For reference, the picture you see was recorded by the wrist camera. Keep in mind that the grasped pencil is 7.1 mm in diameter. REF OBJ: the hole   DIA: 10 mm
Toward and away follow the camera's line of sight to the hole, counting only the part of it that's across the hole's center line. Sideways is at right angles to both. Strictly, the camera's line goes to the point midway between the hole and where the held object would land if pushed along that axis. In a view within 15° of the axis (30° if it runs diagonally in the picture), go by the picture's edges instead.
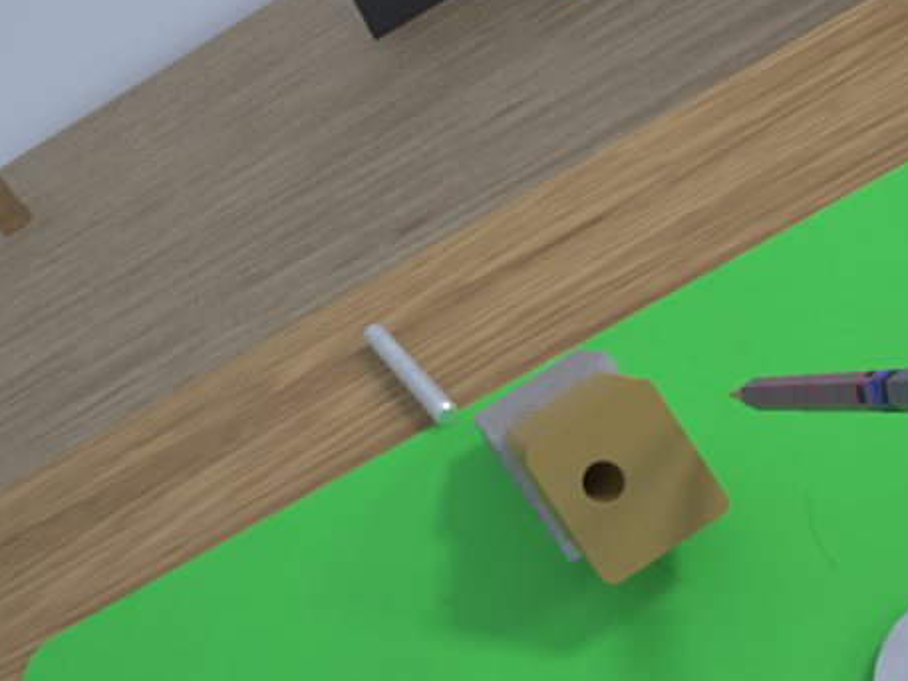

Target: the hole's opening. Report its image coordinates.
(603, 482)

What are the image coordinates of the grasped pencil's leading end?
(731, 394)

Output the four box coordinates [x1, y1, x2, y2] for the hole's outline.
[582, 461, 625, 504]

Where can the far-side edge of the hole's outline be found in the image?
(623, 490)

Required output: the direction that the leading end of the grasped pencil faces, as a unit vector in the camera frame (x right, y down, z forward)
[-0.08, 0.12, 0.99]

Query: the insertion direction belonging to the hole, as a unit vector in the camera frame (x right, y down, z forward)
[0.02, 0.04, 1.00]

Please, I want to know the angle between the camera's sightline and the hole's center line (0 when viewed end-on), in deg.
18 degrees

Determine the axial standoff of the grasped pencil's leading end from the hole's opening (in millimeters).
8 mm

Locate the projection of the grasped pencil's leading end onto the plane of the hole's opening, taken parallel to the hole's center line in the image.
(717, 392)

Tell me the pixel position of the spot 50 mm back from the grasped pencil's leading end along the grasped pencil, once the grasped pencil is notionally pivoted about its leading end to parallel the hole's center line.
(857, 418)

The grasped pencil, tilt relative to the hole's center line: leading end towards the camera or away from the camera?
towards

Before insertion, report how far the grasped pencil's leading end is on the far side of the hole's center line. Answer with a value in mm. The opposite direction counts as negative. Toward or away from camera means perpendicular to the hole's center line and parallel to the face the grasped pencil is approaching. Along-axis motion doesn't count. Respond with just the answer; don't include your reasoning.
17

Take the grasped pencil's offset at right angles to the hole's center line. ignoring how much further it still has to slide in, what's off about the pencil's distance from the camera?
it's too far
